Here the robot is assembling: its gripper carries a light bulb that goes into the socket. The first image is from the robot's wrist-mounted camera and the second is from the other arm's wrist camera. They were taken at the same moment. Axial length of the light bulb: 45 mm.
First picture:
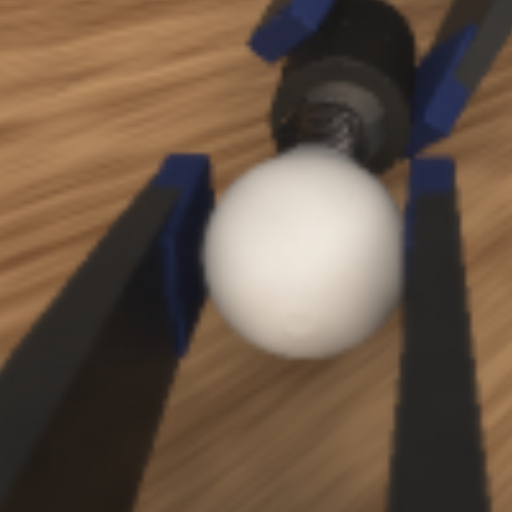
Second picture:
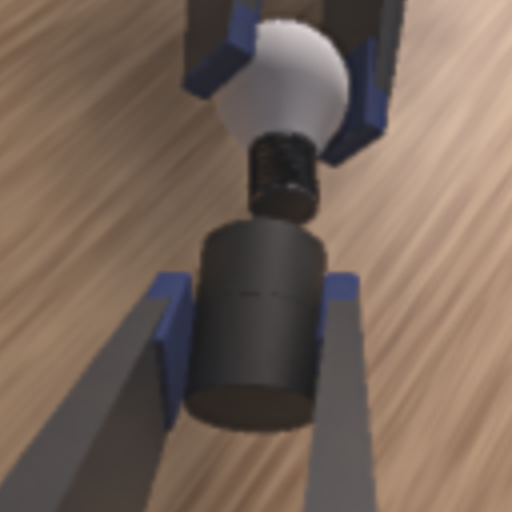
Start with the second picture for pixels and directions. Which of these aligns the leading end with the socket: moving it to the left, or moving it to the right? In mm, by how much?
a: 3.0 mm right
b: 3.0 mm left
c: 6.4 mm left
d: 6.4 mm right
b
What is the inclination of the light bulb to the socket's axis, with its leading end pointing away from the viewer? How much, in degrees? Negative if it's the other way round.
-3
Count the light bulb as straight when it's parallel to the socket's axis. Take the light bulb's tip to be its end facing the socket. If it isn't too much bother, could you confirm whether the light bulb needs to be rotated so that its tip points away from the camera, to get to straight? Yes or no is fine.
Yes
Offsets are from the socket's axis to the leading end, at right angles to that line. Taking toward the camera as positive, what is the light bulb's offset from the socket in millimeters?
1.4 mm
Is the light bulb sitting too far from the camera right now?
No
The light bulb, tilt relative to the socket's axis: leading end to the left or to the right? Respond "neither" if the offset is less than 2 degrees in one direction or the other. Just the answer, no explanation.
right
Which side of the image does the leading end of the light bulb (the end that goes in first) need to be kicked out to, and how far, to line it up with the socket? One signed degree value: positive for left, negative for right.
4°
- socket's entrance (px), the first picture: (340, 125)
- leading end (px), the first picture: (323, 133)
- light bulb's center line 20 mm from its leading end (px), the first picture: (314, 208)
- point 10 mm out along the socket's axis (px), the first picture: (334, 154)
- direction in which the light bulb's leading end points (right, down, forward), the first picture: [-0.03, -0.59, 0.81]
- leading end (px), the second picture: (283, 210)
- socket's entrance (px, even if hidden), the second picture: (265, 251)
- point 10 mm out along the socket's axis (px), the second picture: (268, 206)
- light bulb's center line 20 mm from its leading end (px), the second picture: (282, 130)
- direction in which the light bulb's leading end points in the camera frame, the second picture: [0.06, 0.85, -0.52]
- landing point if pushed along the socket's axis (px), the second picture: (281, 248)
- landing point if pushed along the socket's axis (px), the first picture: (328, 109)
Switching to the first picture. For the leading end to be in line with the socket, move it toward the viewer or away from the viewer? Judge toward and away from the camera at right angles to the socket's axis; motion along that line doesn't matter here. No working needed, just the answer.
away
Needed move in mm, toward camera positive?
-2.4 mm
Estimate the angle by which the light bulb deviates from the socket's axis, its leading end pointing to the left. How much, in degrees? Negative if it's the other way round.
3
